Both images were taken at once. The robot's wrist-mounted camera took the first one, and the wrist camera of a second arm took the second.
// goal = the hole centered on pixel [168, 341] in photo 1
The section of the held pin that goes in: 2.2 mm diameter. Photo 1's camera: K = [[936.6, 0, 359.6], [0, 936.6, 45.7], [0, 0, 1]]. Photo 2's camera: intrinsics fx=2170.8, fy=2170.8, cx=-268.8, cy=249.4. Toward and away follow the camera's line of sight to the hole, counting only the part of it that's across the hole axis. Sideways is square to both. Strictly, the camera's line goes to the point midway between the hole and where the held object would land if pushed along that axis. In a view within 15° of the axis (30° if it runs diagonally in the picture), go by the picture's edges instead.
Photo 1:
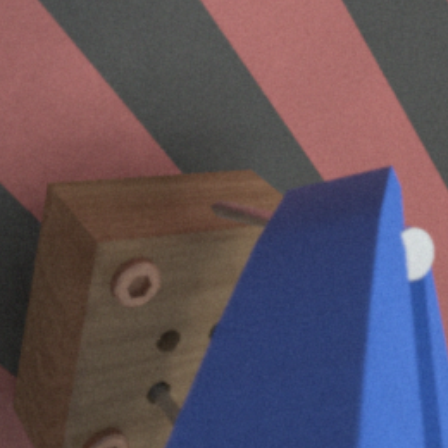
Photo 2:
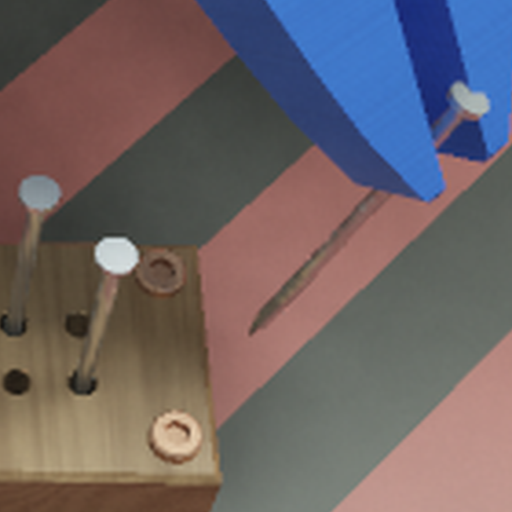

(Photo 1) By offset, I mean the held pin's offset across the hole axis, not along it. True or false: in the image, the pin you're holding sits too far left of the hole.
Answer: False
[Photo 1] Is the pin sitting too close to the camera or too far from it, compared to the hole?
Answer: Too close
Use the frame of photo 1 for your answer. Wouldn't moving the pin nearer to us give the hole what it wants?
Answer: No
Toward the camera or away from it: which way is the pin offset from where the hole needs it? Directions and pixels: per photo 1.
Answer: Toward
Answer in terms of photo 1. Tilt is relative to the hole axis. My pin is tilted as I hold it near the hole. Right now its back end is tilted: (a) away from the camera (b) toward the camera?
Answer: b
